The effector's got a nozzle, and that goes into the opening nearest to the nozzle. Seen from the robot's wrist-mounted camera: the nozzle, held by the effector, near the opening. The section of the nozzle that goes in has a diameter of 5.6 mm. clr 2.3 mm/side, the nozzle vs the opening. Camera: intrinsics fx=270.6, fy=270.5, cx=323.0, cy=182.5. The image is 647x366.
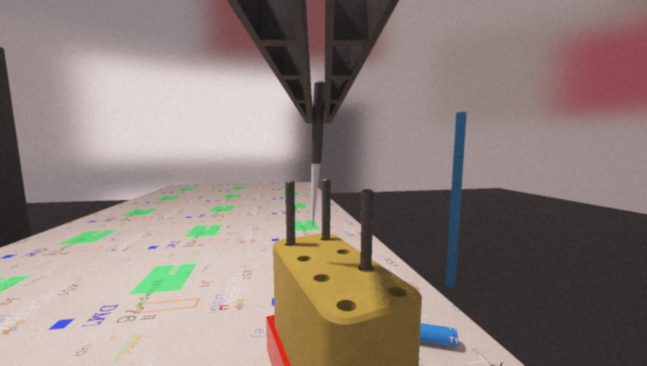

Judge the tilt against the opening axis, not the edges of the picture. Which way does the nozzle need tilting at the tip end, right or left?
Right
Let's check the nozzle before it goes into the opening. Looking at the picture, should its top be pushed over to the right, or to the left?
Left
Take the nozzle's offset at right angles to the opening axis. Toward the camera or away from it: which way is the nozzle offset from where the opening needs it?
Toward
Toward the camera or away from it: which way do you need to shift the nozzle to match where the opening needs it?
Away
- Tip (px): (312, 226)
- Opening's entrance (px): (303, 258)
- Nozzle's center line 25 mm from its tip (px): (314, 190)
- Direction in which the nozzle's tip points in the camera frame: [-0.05, 0.99, 0.13]
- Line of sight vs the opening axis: 67°
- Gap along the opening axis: 25 mm
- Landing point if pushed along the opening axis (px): (312, 261)
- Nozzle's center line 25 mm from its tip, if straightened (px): (312, 190)
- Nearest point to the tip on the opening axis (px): (303, 224)
